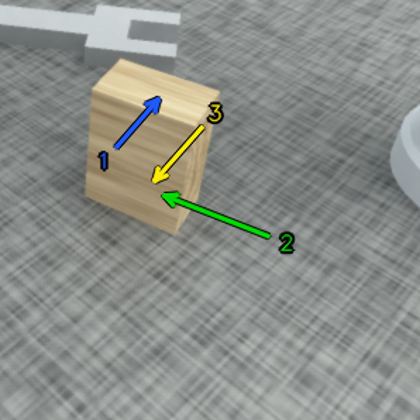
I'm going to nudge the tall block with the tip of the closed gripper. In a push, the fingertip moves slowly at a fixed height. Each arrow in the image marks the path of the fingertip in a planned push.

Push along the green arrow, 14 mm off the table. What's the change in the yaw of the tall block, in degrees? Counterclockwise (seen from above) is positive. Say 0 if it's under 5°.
-8
